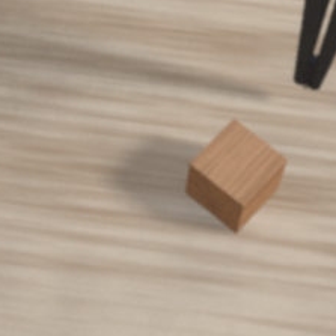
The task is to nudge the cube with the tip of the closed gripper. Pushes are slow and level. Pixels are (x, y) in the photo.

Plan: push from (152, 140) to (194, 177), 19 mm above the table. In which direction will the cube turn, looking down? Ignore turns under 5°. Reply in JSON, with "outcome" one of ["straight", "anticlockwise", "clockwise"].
{"outcome": "anticlockwise"}
